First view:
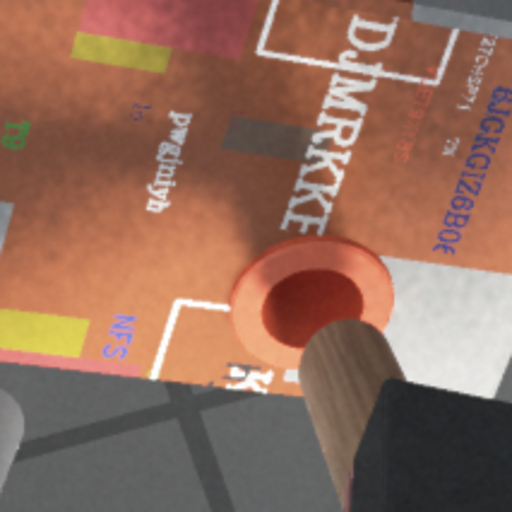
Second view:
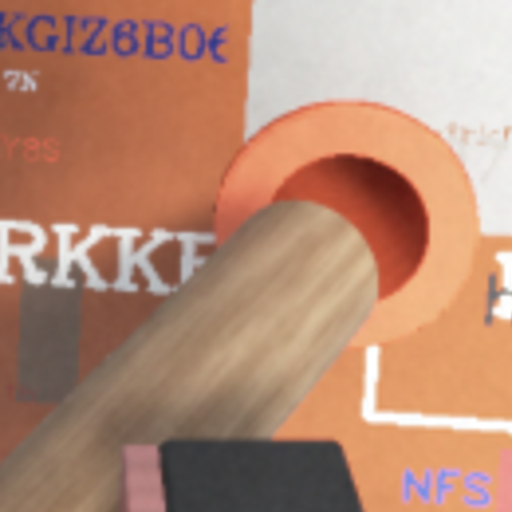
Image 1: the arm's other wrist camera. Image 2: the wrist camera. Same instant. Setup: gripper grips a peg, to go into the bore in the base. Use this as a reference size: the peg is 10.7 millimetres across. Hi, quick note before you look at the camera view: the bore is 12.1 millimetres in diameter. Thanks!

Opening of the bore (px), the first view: (312, 309)
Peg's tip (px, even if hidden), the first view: (343, 361)
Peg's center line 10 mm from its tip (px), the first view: (361, 404)
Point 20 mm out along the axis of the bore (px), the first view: (327, 451)
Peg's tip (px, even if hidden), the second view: (310, 266)
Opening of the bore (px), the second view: (346, 231)
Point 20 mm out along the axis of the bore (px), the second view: (363, 352)
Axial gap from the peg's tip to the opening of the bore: 10.7 mm
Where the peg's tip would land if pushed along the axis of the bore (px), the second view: (304, 205)
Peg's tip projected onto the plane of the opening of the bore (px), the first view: (334, 290)
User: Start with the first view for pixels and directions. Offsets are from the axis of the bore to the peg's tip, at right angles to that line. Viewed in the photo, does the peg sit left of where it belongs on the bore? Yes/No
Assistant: No
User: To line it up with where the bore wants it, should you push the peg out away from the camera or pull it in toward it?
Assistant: Push out
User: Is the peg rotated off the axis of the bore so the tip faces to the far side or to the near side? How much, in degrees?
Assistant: 20 deg to the far side
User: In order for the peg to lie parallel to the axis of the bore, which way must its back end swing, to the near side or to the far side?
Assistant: Far side
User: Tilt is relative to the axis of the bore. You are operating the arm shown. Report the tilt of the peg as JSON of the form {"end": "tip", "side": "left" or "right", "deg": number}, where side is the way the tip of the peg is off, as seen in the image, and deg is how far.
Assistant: {"end": "tip", "side": "left", "deg": 7}
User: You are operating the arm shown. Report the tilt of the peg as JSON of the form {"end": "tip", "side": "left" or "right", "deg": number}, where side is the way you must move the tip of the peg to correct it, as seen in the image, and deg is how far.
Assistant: {"end": "tip", "side": "right", "deg": 7}
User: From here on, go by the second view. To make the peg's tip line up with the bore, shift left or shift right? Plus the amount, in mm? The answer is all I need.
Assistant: 2.8 mm right
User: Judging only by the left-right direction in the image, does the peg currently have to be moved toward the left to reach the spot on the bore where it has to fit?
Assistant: No
